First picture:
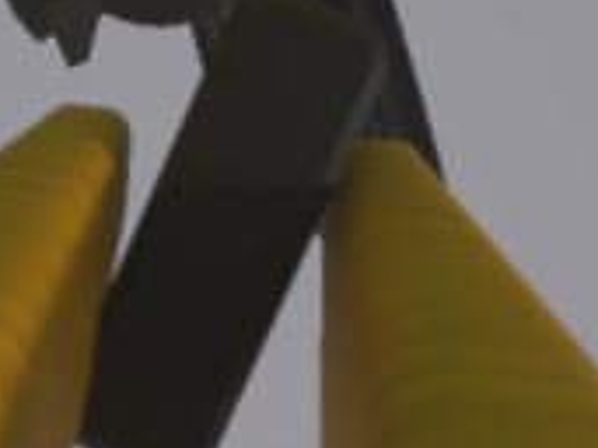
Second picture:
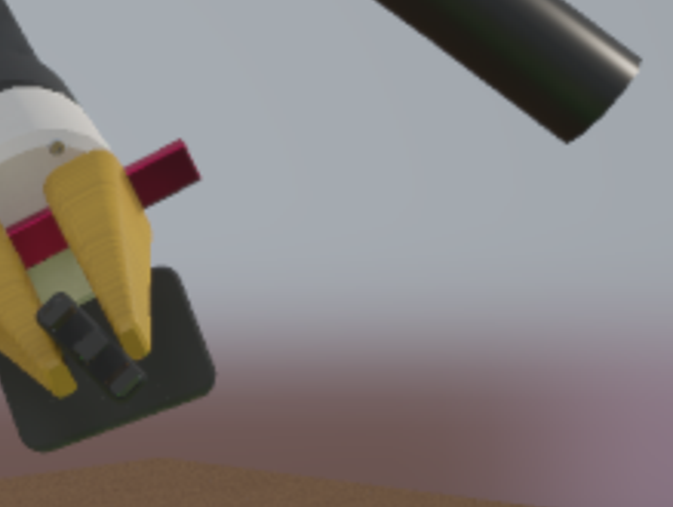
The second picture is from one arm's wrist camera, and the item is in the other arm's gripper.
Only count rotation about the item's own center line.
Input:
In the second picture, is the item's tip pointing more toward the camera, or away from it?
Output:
toward

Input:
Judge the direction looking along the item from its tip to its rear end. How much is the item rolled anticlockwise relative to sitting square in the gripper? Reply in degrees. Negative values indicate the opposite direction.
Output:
17

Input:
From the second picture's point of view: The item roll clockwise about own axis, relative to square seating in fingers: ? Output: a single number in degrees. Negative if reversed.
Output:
-17

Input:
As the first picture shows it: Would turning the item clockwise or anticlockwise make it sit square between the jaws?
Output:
anticlockwise

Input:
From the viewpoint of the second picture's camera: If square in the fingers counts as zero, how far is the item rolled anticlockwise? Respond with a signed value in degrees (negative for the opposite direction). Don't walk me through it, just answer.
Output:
17
